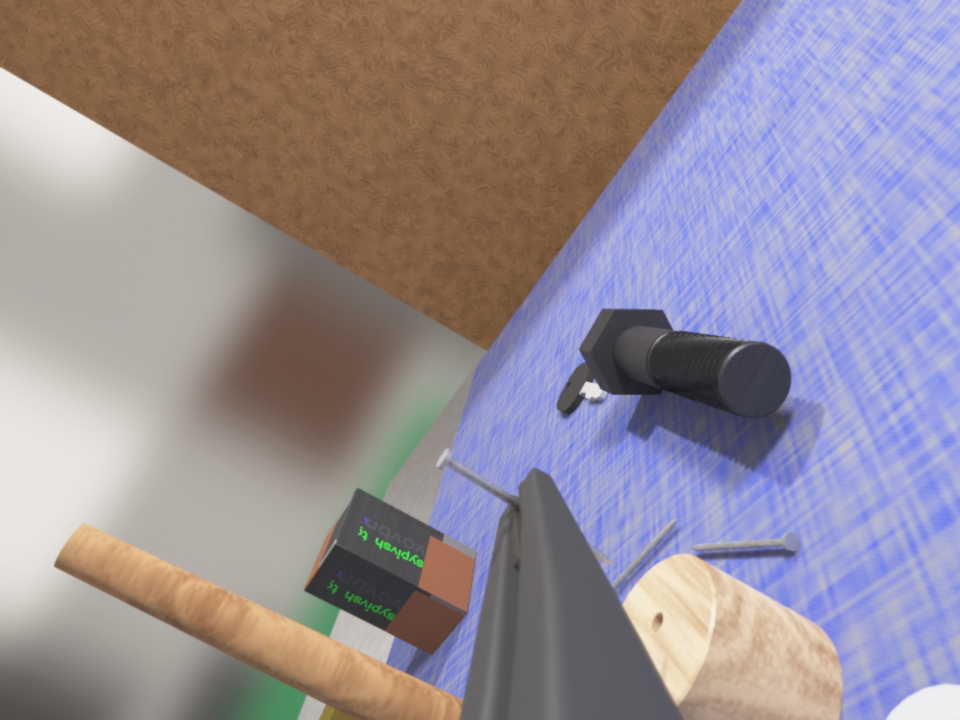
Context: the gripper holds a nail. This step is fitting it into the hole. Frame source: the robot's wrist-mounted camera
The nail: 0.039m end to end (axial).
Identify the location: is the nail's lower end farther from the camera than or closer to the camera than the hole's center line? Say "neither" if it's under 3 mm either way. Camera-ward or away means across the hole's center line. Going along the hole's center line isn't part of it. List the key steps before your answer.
Tip at (613, 564), hole at (656, 622)
Gap along the axis ≈ 14.3 mm
Pushed straight in, it lands at (674, 597)
Its miss has a component of 6.0 px closer to the camera
Scale that way ≈ 2.71 px/mm
Offset = 6.0 / 2.71 = 2.2 mm
Final answer: neither

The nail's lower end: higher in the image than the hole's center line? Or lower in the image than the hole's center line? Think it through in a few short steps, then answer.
Tip at (613, 564), hole at (656, 622)
Gap along the axis ≈ 14.3 mm
Pushed straight in, it lands at (674, 597)
Its miss has a component of 30.9 px up in the image
Scale that way ≈ 5.27 px/mm
Offset = 30.9 / 5.27 = 5.9 mm
Final answer: higher

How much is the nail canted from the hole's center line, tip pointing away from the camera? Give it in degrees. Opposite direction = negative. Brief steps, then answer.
If it were straight, the nail would be seen about 65° from end-on
It's seen about 64° from end-on
Its tail end leans 65 - 64 = 1° closer to the camera, so its tip points farther from the camera
Final answer: 1

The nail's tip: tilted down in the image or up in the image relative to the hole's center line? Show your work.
Tip at (613, 564)
30 mm back along its center line: (482, 482)
If it were straight, that would be at (477, 489)
The difference has a component of 8.8 px up in the image
At about 5.53 px/mm, that's 8.8 / 5.53 = 1.6 mm
Its tail end leans asin(1.6 / 30) = 3° that way, so its tip points down in the image
Final answer: down

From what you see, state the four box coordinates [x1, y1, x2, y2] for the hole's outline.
[649, 613, 662, 632]

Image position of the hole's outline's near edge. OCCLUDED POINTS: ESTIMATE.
(660, 625)

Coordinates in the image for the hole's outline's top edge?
(660, 613)

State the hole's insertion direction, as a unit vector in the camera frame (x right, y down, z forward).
[0.85, 0.50, 0.16]

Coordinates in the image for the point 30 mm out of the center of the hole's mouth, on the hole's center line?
(525, 552)

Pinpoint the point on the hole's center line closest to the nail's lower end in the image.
(595, 589)
